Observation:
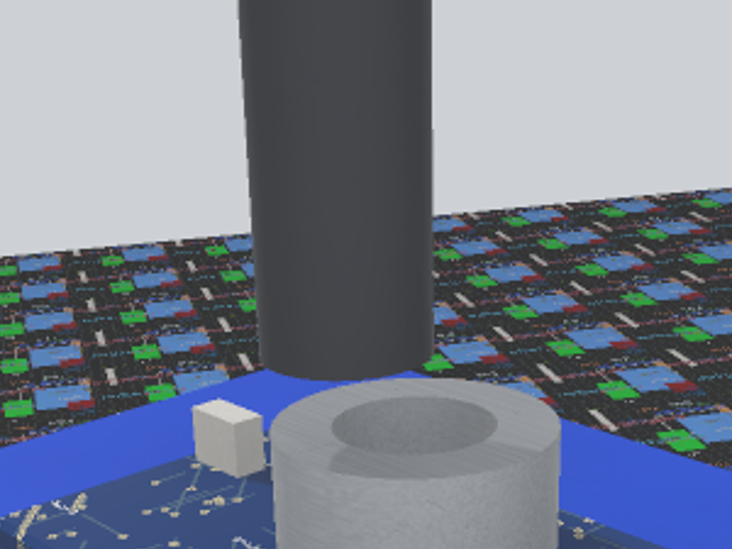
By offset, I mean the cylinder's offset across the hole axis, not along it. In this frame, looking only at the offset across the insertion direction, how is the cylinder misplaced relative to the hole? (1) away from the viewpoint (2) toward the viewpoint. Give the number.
2
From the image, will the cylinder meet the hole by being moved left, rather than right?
No
